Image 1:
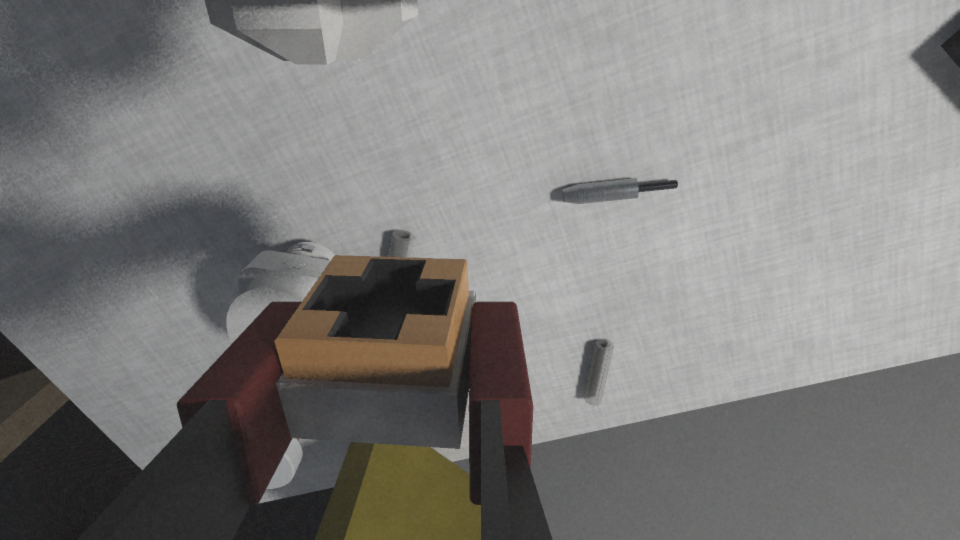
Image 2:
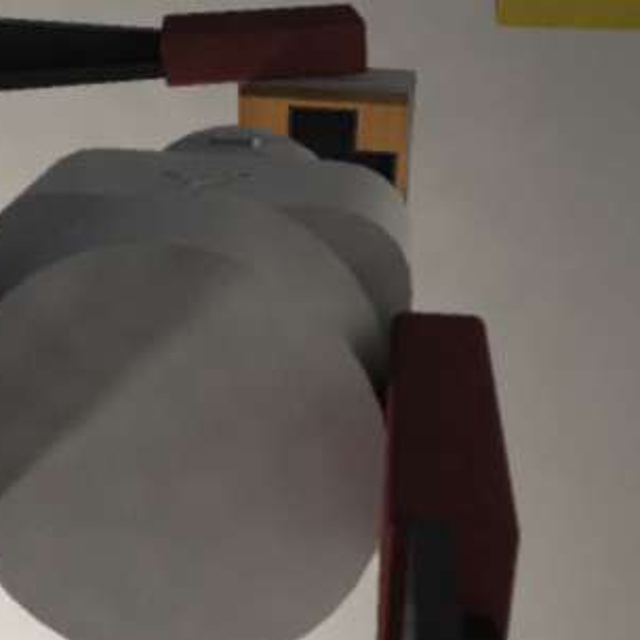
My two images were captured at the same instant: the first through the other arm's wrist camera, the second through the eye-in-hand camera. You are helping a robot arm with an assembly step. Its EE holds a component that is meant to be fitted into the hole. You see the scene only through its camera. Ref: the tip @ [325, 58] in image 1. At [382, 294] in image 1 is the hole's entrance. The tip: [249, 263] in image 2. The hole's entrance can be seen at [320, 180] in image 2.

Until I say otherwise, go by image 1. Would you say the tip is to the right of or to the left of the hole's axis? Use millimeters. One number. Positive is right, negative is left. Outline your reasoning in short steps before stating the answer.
Tip at [325, 58], hole at [382, 294]
Gap along the axis ≈ 44.5 mm
Pushed straight in, it lands at [367, 314]
Its miss has a component of 17.7 px left
Scale that way ≈ 5.31 px/mm
Offset = 17.7 / 5.31 = 3.3 mm
Final answer: -3.3

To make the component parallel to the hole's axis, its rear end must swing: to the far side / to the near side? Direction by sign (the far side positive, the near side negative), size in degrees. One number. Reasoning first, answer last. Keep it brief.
If it were straight, the component would be seen about 83° from end-on
It's seen about 82° from end-on
Its rear end leans 83 - 82 = 1° to the near side, so its tip points to the far side
Final answer: 1

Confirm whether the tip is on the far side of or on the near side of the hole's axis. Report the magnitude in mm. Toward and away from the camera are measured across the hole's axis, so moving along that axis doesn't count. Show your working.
Image 1: tip at [325, 58], hole at [382, 294]
Image 2: tip at [249, 263], hole at [320, 180]
Let g be the gap along the axis, d the offset away from image 1's camera, and s the offset to the right in image 1
s ≈ -3.3 mm
In image 1 it looks 34.0 mm out along the axis: 0.84 g + 0.54 d + 0.01 s = 34.0
In image 2 it looks -7.1 mm across the axis (right is positive): 0.85 d + 0.53 s = -7.1
Solving: g = 44.6 mm, d = -6.3 mm
Final answer: 6.3 mm to the near side

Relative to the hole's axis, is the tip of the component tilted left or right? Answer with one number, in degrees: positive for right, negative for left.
0
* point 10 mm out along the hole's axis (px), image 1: [376, 249]
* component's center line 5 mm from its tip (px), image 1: [319, 18]
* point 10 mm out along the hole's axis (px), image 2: [316, 197]
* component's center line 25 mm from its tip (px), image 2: [220, 338]
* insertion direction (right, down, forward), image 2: [0.00, -0.38, 0.93]
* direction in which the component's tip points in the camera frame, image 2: [0.00, -0.38, 0.93]
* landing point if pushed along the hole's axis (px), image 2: [282, 173]
